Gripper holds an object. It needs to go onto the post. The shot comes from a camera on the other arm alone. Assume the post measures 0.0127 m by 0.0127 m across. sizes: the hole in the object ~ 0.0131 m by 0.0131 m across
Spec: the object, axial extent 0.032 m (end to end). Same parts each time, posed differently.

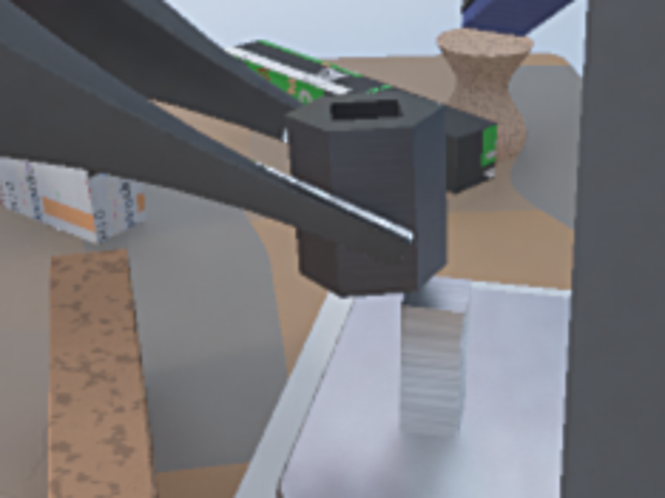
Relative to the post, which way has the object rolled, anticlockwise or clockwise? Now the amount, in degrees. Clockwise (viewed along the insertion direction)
15.4° anticlockwise
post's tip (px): [437, 292]

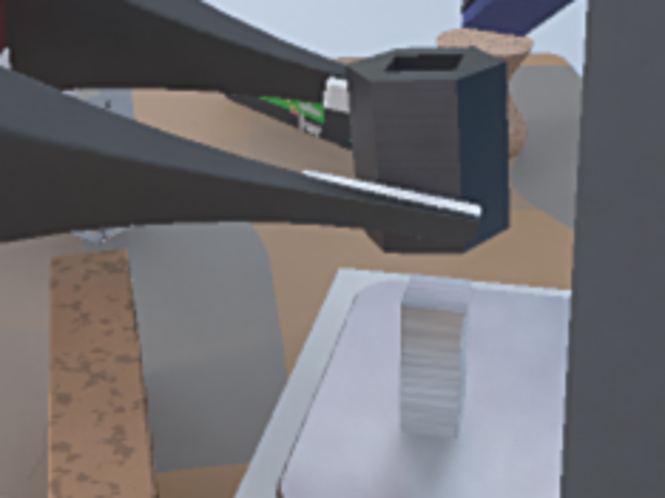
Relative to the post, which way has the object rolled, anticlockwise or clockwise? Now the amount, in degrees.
0.3° clockwise
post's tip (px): [437, 292]

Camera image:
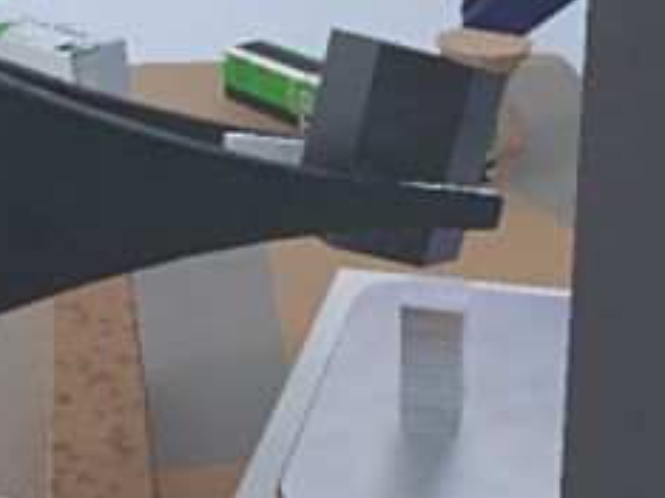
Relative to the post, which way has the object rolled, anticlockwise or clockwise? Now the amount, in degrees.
11.6° anticlockwise
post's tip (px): [437, 292]

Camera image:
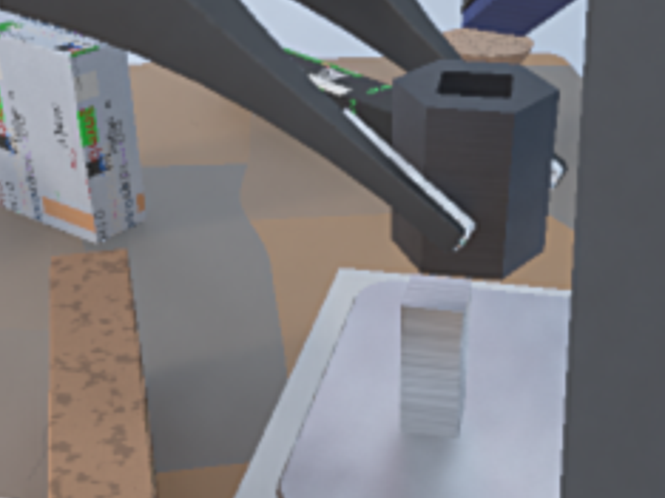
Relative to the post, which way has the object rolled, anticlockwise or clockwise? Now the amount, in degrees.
2.1° anticlockwise
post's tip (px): [437, 292]

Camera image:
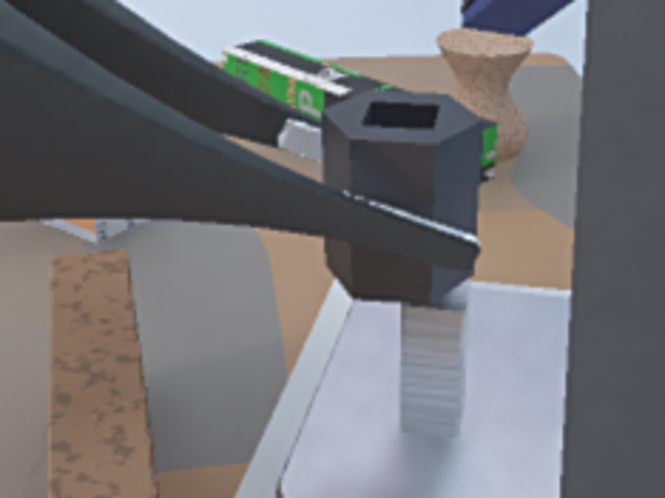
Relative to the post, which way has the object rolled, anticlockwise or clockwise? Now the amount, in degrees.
3.0° anticlockwise
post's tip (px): [437, 292]

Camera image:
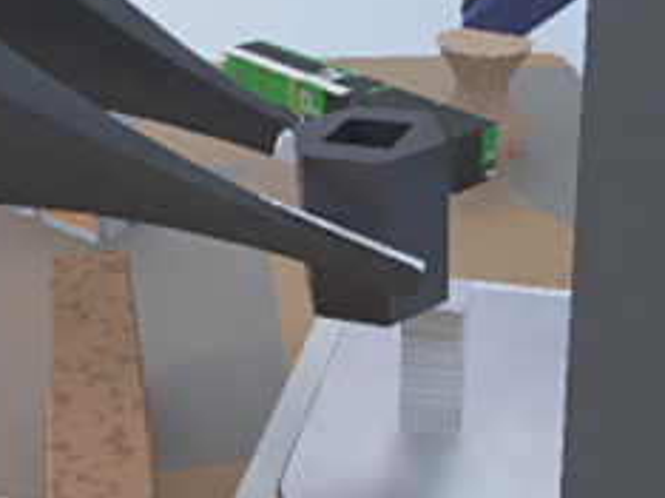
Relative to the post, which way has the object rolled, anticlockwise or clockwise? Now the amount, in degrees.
9.8° clockwise
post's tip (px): [437, 292]

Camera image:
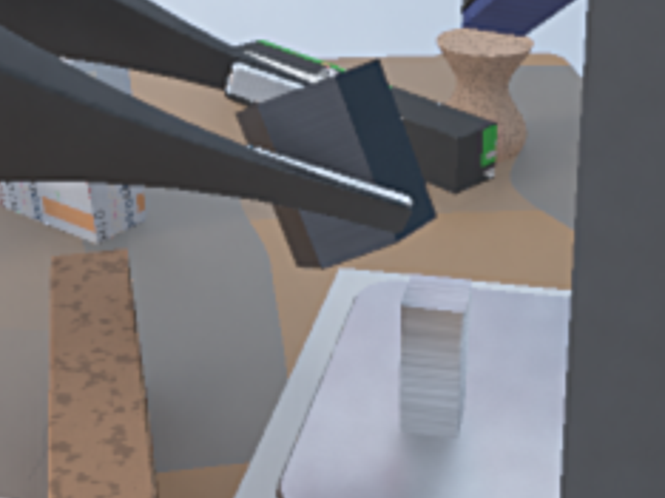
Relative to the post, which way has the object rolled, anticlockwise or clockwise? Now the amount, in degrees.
8.6° anticlockwise
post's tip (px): [437, 292]

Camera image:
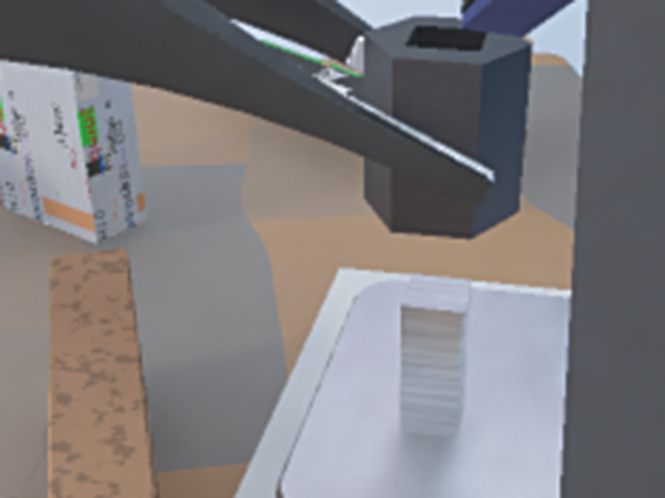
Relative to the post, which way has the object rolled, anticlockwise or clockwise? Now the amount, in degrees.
0.0°
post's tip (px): [437, 292]
